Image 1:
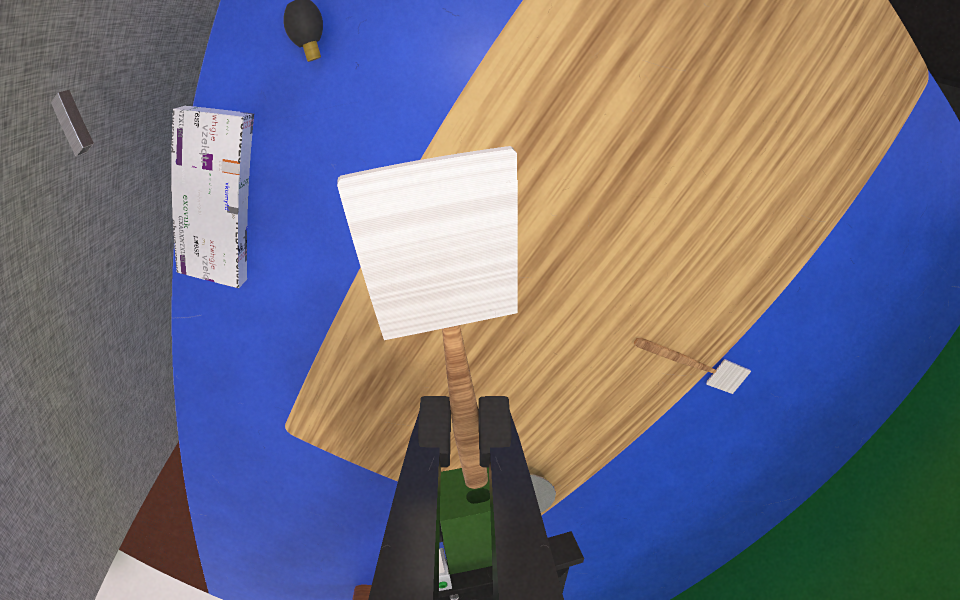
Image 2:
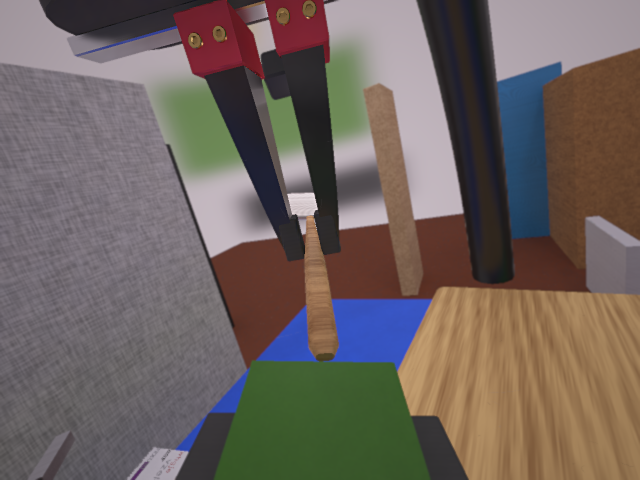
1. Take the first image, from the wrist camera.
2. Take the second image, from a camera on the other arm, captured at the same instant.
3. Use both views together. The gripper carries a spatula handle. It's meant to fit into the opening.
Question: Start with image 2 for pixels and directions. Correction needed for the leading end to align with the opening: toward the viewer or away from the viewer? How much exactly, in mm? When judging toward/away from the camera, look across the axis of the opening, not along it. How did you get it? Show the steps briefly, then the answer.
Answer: Image 2: leading end at [325, 357], opening at [327, 388]
Image 1: leading end at [477, 484], opening at [478, 495]
Let g be the gap along the axis, d the offset away from image 2's camera, and s the offset to the right in image 2
s ≈ -0.6 mm
In image 2 it looks 7.6 mm out along the axis: 0.74 g - 0.67 d = 7.6
In image 1 it looks 4.6 mm out along the axis: 0.48 g + 0.86 d + 0.18 s = 4.6
Solving: g = 10.1 mm, d = -0.2 mm
So: away, 0.2 mm

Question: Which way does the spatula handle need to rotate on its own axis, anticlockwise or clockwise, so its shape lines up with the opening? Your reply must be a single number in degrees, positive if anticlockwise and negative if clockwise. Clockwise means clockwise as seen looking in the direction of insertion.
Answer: 1

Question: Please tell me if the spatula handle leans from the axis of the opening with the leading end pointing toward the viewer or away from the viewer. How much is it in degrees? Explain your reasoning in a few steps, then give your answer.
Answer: Leading end at [325, 357]
50 mm back along its center line: [314, 260]
If it were straight, that would be at [324, 274]
The difference has a component of 14.7 px toward the viewer
At about 2.07 px/mm, that's 14.7 / 2.07 = 7.1 mm
Its back end leans asin(7.1 / 50) = 8° that way, so its leading end points away from the viewer
So: away, 8 degrees

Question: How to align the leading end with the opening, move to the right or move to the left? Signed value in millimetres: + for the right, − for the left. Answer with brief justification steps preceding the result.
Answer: Leading end at [325, 357], opening at [327, 388]
Gap along the axis ≈ 10.1 mm
Pushed straight in, it lands at [325, 387]
Its miss has a component of 2.3 px to the left
Scale that way ≈ 4.1 px/mm
Offset = 2.3 / 4.1 = 0.6 mm
So: 0.6

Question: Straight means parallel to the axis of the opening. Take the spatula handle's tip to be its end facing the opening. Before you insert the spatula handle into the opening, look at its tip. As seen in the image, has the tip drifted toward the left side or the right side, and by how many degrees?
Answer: The right side, 5 degrees

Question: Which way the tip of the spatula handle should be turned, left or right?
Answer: It should be turned to the left.

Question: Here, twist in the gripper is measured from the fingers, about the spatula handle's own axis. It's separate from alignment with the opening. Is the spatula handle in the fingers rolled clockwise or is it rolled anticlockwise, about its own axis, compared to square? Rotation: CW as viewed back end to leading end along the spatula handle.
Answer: anticlockwise

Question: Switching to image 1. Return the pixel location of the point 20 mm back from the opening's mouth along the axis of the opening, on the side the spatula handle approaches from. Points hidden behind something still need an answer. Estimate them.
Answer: [478, 471]

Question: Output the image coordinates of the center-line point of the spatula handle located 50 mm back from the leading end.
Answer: [467, 425]

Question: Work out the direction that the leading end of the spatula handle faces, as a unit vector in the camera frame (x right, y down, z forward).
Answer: [0.06, 0.70, 0.71]

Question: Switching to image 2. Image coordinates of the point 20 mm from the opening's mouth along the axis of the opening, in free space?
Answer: [326, 334]

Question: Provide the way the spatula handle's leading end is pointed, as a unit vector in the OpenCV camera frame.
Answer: [0.08, 0.47, -0.88]

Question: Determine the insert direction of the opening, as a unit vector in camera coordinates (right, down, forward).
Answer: [-0.02, 0.34, -0.94]

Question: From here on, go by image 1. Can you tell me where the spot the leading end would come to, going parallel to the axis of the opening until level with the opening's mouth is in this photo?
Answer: [477, 496]
